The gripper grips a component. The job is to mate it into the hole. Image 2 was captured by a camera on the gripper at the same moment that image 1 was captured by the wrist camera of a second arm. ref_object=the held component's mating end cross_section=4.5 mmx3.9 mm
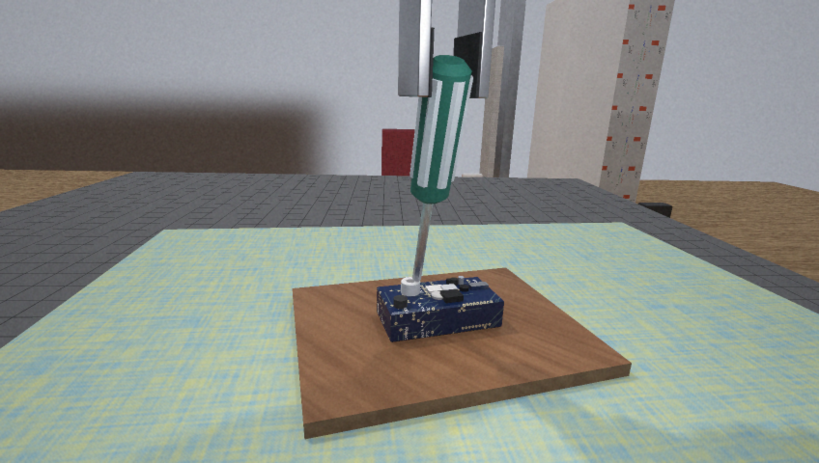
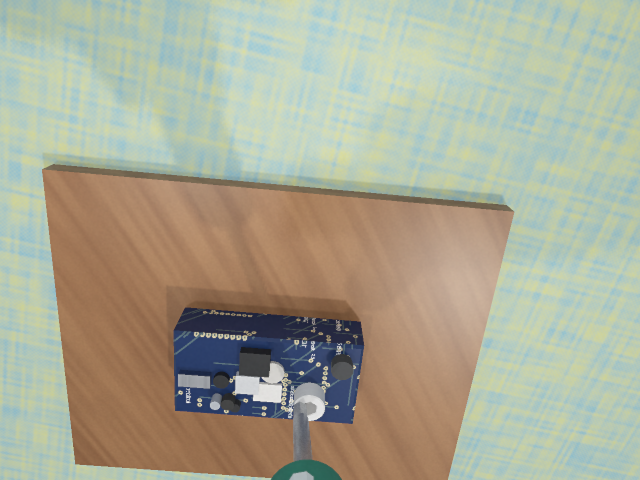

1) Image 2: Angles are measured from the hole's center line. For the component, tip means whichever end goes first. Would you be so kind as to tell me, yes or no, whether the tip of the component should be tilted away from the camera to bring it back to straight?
No
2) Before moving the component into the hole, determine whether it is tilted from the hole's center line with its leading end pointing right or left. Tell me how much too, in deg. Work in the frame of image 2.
left, 3 degrees
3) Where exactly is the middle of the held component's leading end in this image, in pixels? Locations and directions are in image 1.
x=416, y=279
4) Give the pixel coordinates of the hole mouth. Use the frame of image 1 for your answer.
x=410, y=280
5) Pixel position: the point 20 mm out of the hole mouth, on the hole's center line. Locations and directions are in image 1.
x=411, y=243
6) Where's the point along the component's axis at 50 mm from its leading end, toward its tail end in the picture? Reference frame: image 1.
x=428, y=197
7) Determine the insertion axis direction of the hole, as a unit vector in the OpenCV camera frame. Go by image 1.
[-0.03, 0.95, 0.31]
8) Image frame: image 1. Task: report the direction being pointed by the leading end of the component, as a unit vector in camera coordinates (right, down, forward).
[-0.10, 0.77, 0.63]
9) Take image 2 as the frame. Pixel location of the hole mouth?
x=309, y=409
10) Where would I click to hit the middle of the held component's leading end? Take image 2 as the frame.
x=299, y=408
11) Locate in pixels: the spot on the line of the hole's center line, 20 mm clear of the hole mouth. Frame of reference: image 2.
x=307, y=459
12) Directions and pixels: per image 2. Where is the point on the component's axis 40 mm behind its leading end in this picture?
x=303, y=470
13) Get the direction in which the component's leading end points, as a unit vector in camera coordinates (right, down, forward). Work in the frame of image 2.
[-0.06, -0.02, 1.00]
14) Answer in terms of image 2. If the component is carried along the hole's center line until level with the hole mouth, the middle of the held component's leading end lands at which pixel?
x=300, y=406
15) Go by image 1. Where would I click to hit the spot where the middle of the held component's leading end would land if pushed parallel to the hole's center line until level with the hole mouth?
x=416, y=280
